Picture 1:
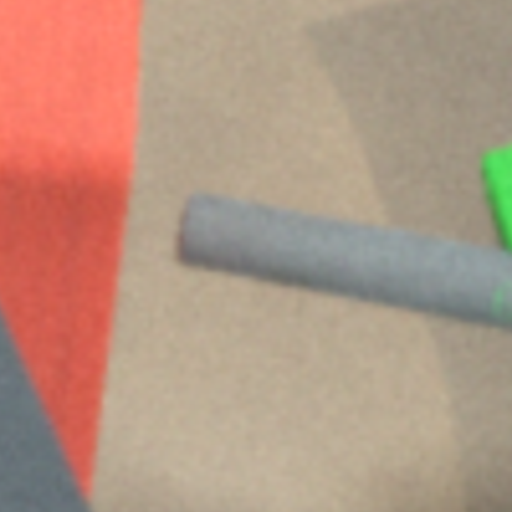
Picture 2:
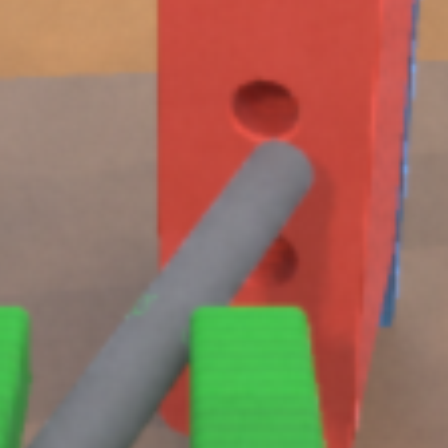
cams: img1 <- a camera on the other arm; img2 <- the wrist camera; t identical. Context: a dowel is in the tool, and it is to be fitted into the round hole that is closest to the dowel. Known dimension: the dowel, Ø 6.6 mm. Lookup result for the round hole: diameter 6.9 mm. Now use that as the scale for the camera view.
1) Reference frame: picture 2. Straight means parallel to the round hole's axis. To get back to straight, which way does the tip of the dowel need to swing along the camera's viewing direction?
Toward the camera
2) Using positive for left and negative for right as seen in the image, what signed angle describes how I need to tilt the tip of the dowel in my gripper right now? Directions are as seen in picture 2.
12°
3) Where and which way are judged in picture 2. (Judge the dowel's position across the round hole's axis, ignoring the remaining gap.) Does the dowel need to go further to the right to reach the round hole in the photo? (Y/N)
N
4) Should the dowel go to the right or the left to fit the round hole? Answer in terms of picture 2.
It should go to the left.
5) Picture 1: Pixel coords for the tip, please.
(181, 227)
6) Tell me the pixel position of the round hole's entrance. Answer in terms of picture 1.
(113, 245)
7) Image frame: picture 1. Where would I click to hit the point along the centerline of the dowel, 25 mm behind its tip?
(469, 283)
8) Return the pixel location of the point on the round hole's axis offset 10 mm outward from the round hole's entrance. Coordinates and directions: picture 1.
(230, 253)
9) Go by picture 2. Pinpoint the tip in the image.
(283, 166)
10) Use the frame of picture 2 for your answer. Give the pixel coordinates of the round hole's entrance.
(264, 112)
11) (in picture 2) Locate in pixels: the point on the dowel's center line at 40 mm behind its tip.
(102, 416)
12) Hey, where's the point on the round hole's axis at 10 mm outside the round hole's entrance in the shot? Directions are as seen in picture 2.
(244, 172)
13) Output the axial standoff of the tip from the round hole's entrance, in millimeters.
6 mm
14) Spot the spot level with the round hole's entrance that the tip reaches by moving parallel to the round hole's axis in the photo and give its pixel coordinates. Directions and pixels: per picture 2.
(294, 130)
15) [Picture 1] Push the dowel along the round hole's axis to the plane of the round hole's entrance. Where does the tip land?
(114, 222)
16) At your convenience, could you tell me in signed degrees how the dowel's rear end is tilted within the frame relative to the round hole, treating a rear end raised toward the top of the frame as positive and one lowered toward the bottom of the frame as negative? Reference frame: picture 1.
-8°
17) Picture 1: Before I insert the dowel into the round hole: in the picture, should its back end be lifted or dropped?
Lifted
